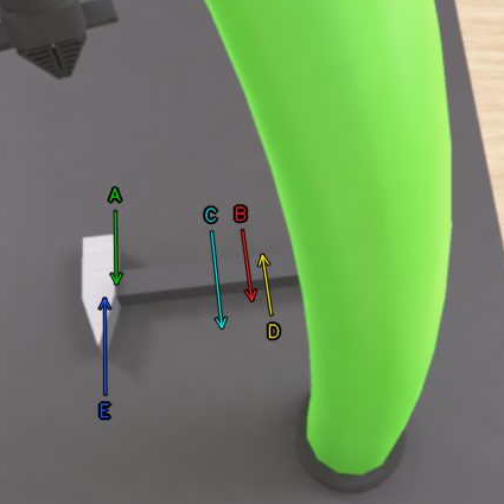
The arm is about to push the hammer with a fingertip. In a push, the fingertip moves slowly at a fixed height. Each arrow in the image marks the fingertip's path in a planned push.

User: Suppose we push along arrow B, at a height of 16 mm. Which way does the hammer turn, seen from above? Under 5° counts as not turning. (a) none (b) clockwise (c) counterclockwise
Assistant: b
